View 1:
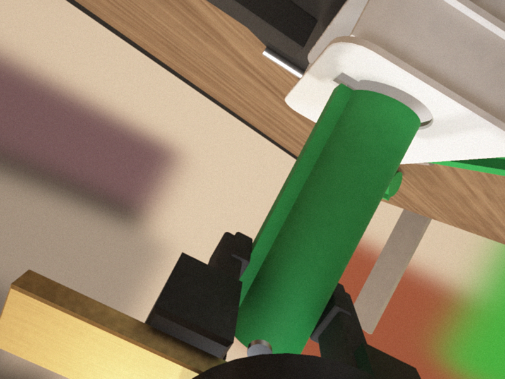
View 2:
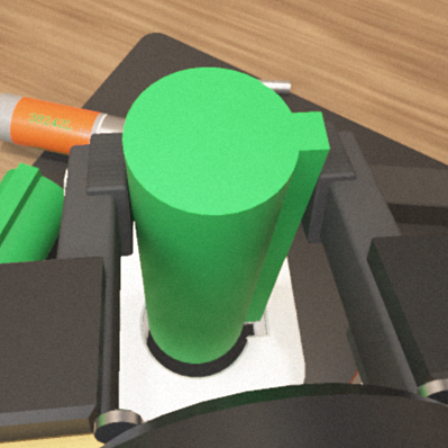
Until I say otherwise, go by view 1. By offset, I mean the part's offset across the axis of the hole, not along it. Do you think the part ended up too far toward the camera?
No
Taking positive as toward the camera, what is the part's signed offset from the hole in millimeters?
-2 mm
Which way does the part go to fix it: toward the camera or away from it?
Toward the camera, 2 mm.
